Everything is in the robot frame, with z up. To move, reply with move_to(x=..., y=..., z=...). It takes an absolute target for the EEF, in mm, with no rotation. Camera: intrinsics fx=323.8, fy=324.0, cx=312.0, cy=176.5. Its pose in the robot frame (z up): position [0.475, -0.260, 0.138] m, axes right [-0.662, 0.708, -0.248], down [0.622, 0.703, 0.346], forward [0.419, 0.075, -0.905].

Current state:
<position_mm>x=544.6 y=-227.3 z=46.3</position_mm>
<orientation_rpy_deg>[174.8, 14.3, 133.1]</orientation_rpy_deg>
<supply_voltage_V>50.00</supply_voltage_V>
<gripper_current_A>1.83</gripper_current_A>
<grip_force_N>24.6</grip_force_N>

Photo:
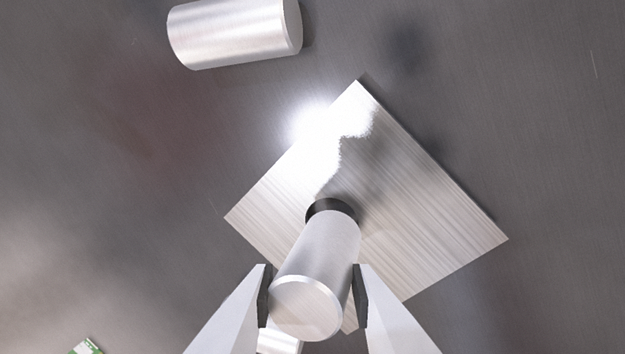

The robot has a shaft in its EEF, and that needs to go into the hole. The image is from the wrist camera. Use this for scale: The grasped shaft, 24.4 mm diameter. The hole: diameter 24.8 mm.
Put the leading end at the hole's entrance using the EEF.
move_to(x=546.0, y=-229.8, z=37.2)
